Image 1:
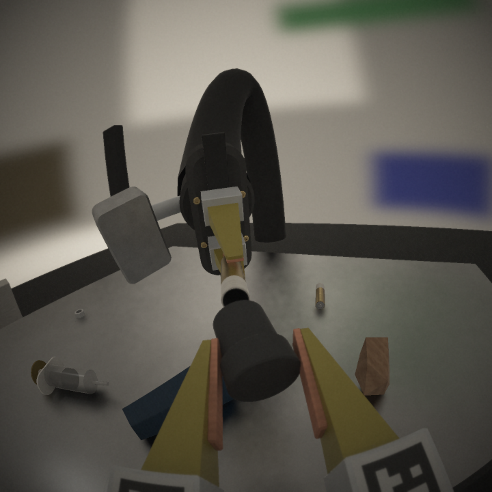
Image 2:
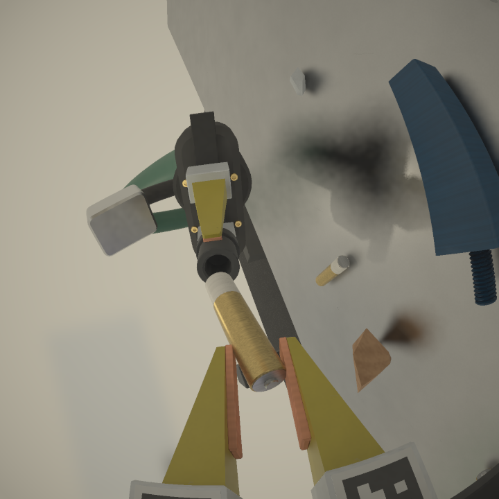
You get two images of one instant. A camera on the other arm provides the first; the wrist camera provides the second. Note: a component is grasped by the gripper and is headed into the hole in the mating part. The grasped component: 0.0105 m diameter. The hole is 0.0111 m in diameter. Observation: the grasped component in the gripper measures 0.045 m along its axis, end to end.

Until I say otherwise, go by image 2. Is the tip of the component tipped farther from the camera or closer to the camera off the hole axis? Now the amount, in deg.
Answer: 9 degrees closer
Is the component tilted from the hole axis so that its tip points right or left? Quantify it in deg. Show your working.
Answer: Tip at [218, 283]
30 mm back along its center line: [248, 342]
If it were straight, that would be at [220, 335]
The difference has a component of 28.6 px right
At about 3.63 px/mm, that's 28.6 / 3.63 = 7.9 mm
Its rear end leans asin(7.9 / 30) = 15° that way, so its tip points left
Answer: 15 degrees left
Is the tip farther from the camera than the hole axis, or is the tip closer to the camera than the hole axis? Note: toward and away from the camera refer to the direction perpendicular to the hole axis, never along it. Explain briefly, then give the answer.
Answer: Image 2: tip at [218, 283], hole at [218, 268]
Image 1: tip at [235, 300], hole at [238, 320]
Let g be the gap along the axis, d the offset away from image 2's camera, and s the offset to the right in image 2
s ≈ -0.1 mm
In image 2 it looks 5.7 mm out along the axis: 0.42 g + 0.91 d = 5.7
In image 1 it looks 7.0 mm out along the axis: 0.72 g - 0.03 d - 0.7 s = 7.0
Solving: g = 9.7 mm, d = 1.8 mm
Answer: farther
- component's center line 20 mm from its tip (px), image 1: [232, 280]
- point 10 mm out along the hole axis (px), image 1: [230, 302]
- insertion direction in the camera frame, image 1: [0.30, 0.43, -0.85]
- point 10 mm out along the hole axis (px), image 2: [218, 279]
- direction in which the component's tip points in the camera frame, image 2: [-0.38, -0.46, 0.80]
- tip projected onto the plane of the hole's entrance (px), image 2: [218, 272]
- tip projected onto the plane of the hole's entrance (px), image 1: [243, 318]
